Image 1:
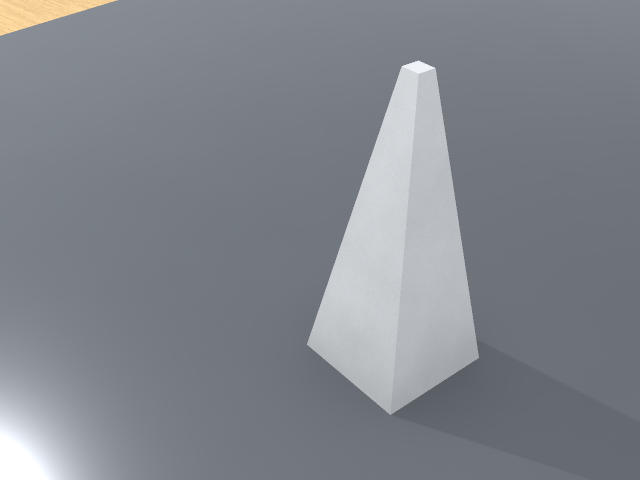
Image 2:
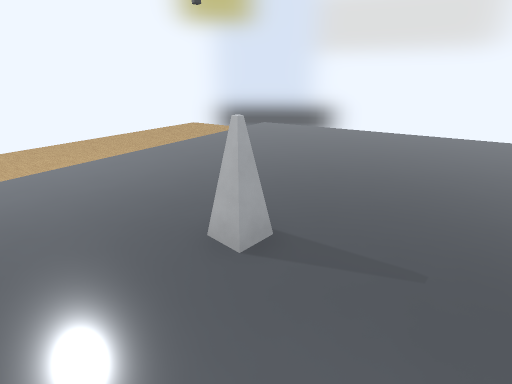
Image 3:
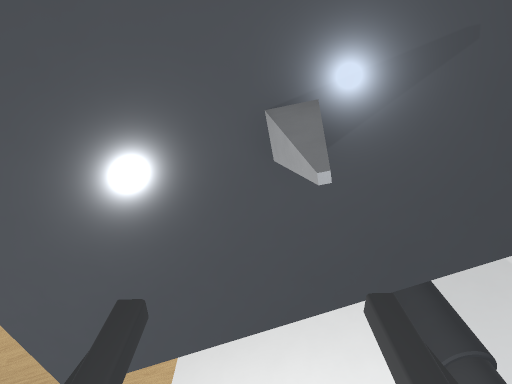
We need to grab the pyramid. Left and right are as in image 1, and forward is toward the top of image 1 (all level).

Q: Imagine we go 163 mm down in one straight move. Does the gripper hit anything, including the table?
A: Yes.
